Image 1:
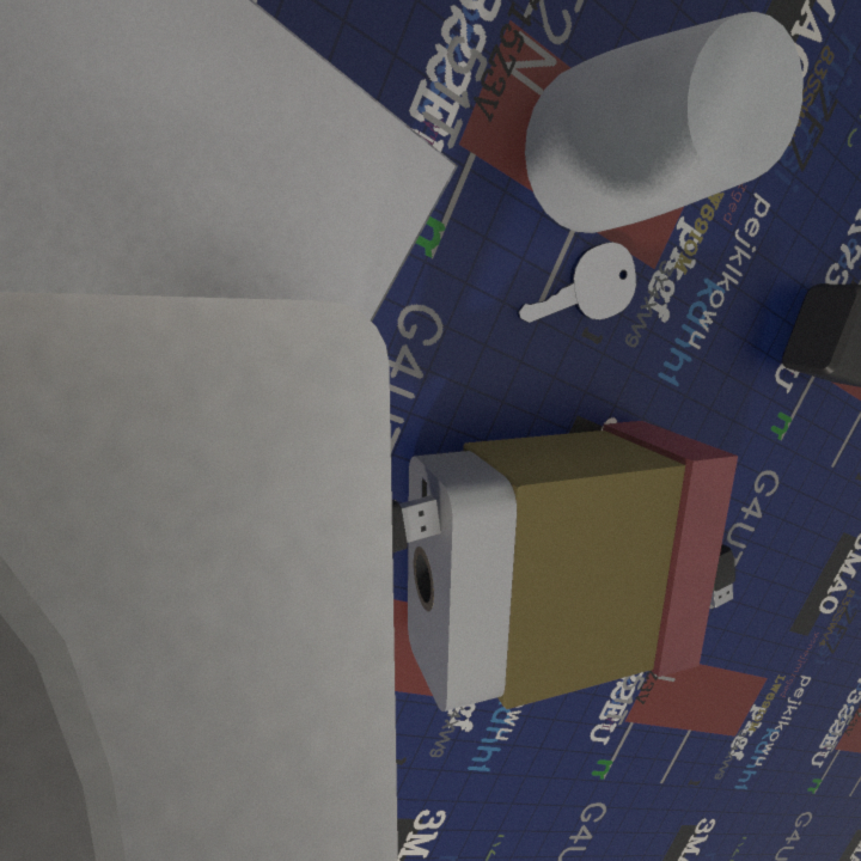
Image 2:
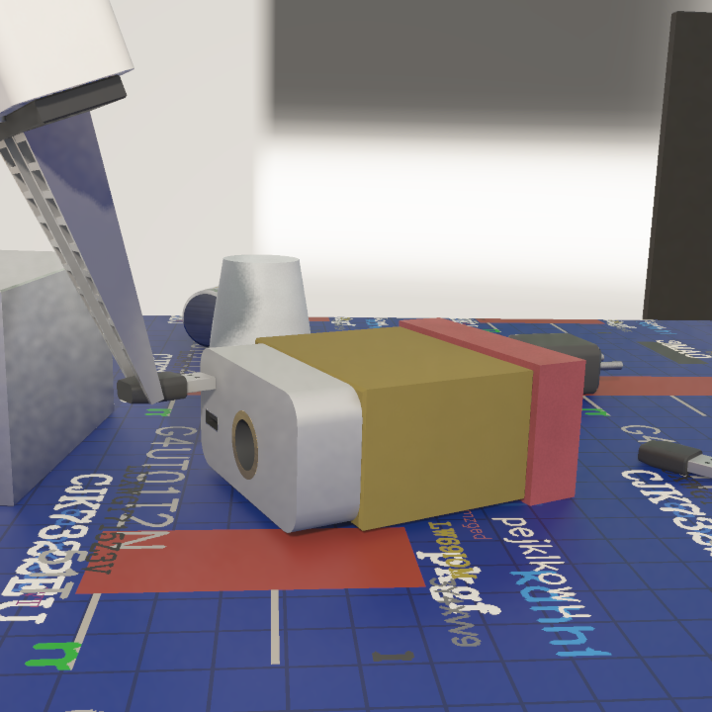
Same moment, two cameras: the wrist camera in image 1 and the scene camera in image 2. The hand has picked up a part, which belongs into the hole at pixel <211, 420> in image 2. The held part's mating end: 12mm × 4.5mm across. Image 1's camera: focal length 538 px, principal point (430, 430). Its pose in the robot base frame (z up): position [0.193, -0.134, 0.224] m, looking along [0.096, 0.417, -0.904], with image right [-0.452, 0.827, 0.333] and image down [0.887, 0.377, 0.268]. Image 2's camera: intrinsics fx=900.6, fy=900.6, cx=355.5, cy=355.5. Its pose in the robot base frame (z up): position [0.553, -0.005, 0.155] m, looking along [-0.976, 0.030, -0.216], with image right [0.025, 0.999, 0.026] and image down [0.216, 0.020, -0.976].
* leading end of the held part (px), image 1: (436, 514)
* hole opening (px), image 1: (424, 497)
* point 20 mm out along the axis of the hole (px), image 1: (368, 504)
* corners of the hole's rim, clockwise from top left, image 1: (422, 478), (427, 483), (426, 516), (421, 510)
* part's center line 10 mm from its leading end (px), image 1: (407, 522)
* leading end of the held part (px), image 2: (208, 380)
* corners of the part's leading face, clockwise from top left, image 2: (200, 371), (215, 376), (216, 389), (200, 383)
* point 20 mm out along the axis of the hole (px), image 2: (158, 426)
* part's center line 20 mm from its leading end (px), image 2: (157, 387)
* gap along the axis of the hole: 1 mm
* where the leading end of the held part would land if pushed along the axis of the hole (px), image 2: (210, 380)
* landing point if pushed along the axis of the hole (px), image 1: (439, 513)
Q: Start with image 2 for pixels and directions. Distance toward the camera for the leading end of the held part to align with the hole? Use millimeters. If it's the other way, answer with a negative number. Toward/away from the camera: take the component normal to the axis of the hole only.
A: -4
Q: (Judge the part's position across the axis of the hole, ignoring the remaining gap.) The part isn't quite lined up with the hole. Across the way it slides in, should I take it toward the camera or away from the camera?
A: away
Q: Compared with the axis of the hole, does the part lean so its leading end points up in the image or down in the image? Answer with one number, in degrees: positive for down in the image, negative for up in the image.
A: -2.0
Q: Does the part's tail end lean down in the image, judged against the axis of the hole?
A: yes
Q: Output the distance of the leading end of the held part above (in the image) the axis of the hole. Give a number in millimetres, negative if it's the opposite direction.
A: 15
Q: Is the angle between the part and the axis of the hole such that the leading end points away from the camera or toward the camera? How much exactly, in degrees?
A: away, 7.9 degrees
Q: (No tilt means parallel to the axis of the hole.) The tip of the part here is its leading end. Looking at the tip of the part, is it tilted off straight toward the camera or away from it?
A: Away
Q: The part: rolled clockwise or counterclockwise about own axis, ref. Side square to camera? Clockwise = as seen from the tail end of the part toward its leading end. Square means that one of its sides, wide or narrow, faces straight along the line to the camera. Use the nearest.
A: clockwise
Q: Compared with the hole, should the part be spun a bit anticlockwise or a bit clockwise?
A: clockwise
